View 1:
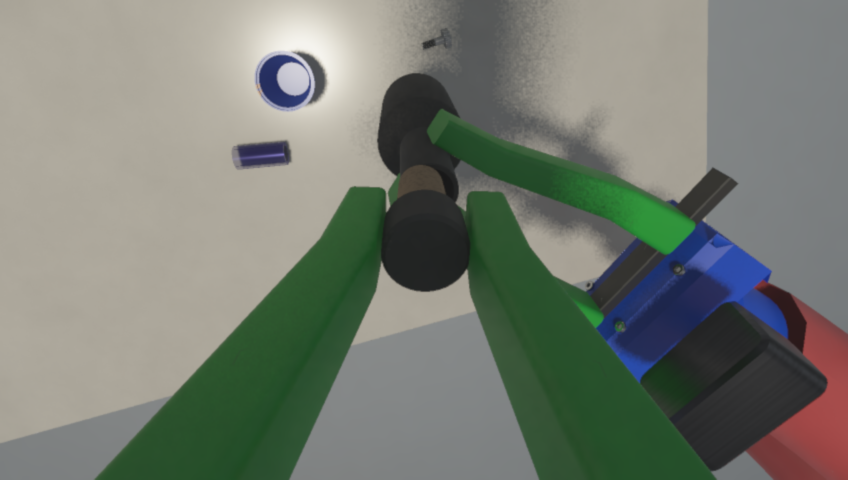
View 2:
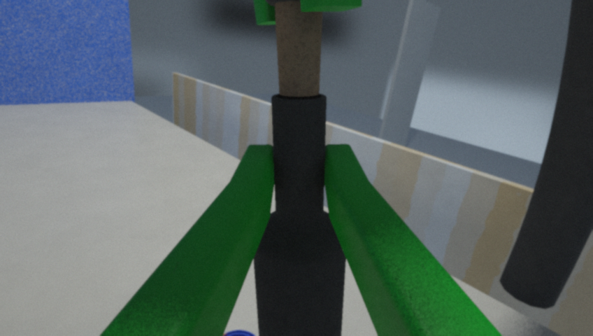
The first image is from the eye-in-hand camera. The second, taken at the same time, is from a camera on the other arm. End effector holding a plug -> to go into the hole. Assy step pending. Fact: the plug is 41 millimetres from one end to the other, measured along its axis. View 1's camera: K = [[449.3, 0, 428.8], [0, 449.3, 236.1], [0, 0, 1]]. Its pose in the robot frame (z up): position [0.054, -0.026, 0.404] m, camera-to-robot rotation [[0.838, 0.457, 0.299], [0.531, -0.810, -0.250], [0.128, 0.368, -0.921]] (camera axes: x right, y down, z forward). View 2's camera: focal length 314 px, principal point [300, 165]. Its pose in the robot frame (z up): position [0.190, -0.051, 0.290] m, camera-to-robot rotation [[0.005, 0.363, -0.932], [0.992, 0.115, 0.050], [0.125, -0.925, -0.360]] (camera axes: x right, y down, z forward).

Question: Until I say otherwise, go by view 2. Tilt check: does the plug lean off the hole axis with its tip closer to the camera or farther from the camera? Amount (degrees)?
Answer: Closer, 1 deg

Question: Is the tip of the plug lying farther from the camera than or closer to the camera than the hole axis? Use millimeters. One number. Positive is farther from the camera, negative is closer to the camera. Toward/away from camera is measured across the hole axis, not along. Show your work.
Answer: View 2: tip at [299, 93], hole at [298, 95]
View 1: tip at [420, 186], hole at [429, 191]
Let g be the gap along the axis, d the offset away from view 2's camera, and s the offset to the right in view 2
s ≈ 0.1 mm
In view 2 it looks 0.8 mm out along the axis: 0.99 g + 0.16 d = 0.8
In view 1 it looks -2.5 mm across the axis (right is positive): -0.75 d + 0.66 s = -2.5
Solving: g = 0.3 mm, d = 3.4 mm
So: 3.4
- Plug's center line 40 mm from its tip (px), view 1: [426, 253]
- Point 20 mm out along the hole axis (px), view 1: [434, 221]
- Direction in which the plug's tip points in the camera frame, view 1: [-0.05, -0.47, 0.88]
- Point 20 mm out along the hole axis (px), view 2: [298, 27]
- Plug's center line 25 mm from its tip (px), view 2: [298, 9]
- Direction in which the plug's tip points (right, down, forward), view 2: [0.01, 0.94, 0.35]
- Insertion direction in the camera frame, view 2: [0.00, 0.93, 0.37]
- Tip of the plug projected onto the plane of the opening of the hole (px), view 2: [299, 94]
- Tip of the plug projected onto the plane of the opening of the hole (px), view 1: [420, 186]

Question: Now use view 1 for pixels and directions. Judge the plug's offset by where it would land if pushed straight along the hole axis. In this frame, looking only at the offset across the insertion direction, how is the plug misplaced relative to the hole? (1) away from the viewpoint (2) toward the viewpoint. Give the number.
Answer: 2
